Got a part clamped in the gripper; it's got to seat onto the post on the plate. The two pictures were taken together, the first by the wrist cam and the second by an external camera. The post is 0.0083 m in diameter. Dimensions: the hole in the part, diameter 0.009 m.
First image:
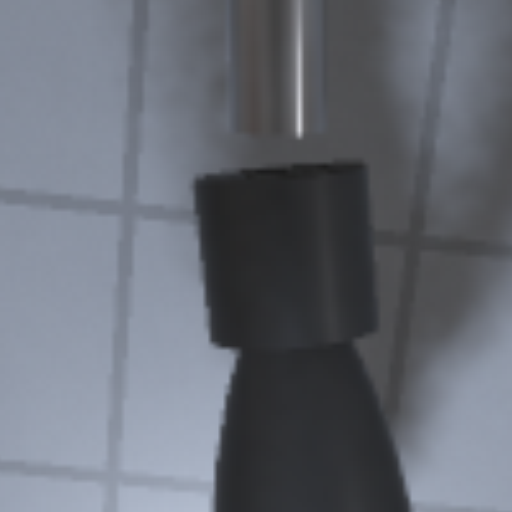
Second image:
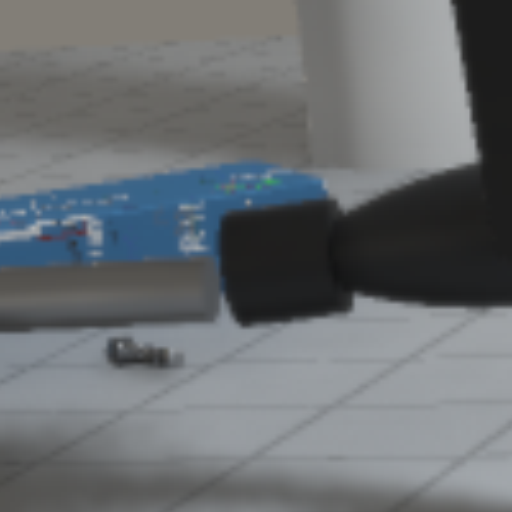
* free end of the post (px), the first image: (277, 130)
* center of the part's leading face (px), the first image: (279, 170)
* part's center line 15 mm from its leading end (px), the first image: (296, 346)
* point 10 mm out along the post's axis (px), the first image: (279, 248)
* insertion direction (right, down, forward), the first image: [0.00, -0.94, -0.33]
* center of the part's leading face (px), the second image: (233, 269)
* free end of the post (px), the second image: (211, 289)
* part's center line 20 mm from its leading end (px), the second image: (389, 248)
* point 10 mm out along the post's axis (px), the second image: (288, 285)
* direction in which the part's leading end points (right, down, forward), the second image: [-0.98, 0.13, 0.12]
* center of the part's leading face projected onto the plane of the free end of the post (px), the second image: (209, 271)
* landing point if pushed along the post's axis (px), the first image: (279, 132)
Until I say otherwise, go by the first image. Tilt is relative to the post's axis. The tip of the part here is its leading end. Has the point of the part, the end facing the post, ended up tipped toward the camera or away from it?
Away from it
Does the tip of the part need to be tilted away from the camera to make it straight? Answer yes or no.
no
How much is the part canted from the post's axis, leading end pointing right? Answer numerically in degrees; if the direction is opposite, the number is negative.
-4
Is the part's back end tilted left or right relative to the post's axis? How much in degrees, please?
4 deg right
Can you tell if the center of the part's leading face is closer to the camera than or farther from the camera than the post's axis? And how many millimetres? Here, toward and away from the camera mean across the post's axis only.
2 mm closer
